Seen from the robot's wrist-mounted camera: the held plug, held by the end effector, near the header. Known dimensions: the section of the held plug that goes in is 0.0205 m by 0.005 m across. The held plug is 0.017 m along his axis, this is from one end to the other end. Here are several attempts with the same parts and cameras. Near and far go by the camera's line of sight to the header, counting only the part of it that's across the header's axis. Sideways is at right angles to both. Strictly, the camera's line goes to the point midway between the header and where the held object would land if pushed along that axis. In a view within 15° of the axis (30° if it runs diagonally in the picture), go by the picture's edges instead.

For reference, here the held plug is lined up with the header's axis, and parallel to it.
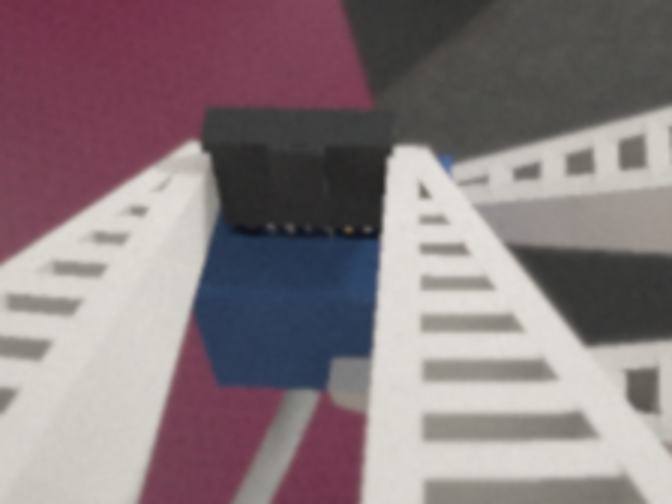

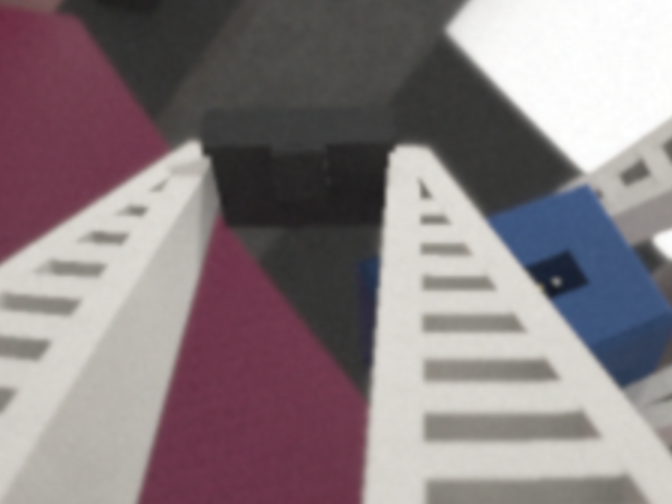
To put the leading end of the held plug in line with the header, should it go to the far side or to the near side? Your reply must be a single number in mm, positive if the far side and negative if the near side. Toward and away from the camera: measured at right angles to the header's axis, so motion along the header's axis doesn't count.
-11.5
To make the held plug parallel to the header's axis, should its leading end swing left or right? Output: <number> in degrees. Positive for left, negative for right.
0
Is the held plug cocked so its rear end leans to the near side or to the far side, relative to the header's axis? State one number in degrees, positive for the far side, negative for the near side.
0
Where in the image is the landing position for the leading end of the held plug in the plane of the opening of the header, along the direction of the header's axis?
(308, 217)
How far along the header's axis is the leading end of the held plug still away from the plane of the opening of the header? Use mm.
1.1 mm

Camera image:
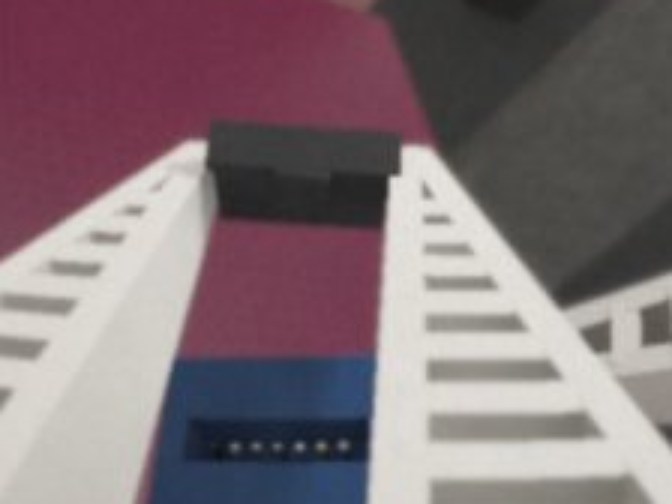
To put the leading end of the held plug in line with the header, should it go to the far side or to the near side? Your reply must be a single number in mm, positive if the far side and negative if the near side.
-28.0
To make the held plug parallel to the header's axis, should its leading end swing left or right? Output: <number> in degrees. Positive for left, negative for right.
-6
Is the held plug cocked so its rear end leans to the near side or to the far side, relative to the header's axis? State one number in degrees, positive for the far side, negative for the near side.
-18
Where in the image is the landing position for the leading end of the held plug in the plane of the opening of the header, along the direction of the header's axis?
(307, 224)
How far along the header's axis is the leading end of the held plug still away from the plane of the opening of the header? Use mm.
3.6 mm
